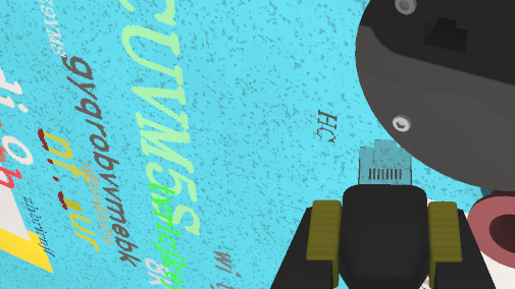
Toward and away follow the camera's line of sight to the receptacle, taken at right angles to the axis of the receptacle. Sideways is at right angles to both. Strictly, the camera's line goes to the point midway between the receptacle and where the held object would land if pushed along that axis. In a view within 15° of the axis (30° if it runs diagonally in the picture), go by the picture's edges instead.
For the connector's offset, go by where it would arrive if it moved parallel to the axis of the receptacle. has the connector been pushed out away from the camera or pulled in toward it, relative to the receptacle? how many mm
pushed out away from the camera, 5.9 mm
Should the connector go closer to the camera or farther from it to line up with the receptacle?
Closer
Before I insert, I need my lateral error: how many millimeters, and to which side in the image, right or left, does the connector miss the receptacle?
3.2 mm, right
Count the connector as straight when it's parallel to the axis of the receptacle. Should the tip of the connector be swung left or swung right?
It should be swung right.
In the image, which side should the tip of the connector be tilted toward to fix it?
Right
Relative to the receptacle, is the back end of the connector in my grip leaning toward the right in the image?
Yes
